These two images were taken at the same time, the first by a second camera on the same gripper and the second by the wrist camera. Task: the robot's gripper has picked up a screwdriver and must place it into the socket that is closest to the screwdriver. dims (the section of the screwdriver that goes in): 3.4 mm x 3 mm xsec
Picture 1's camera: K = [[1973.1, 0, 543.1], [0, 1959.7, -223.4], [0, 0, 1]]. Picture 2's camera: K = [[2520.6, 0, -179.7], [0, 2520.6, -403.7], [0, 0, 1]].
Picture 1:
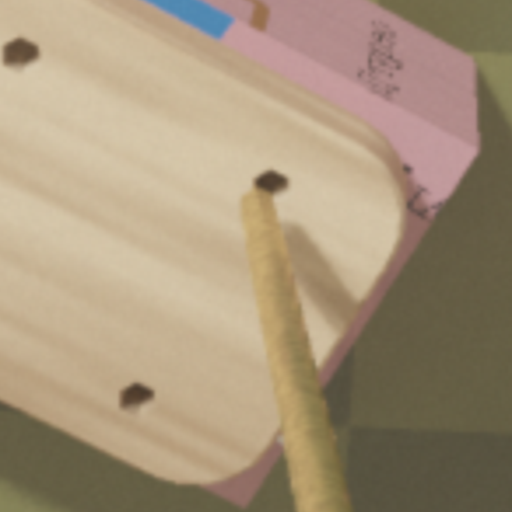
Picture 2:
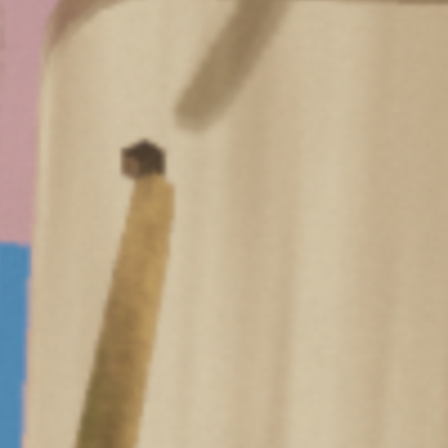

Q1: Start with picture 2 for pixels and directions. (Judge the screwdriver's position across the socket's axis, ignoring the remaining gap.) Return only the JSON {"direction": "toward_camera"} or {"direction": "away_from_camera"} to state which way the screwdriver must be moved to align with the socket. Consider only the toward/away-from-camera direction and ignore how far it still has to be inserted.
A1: {"direction": "toward_camera"}
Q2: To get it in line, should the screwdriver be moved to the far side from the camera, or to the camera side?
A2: To the camera side, 1 mm.
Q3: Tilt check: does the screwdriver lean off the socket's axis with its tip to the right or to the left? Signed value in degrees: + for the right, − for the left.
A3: 7
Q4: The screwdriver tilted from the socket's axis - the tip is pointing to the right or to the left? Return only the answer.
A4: Right
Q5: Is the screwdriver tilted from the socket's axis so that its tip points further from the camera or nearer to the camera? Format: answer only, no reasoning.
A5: Further
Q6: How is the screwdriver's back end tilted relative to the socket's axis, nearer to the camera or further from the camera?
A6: Nearer
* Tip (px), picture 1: (256, 203)
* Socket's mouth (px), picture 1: (271, 187)
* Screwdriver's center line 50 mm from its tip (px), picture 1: (317, 478)
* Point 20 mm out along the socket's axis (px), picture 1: (251, 293)
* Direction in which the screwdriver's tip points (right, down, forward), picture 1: [-0.22, -0.16, 0.96]
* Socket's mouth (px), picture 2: (143, 162)
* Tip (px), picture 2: (154, 195)
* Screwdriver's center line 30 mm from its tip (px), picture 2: (120, 369)
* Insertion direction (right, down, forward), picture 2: [0.05, -0.23, 0.97]
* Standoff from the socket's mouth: 0.3 cm
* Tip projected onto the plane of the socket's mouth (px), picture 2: (150, 174)
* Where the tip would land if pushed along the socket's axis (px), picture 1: (259, 187)
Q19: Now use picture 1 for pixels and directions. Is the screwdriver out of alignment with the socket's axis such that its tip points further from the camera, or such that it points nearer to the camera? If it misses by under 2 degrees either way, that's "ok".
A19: Further
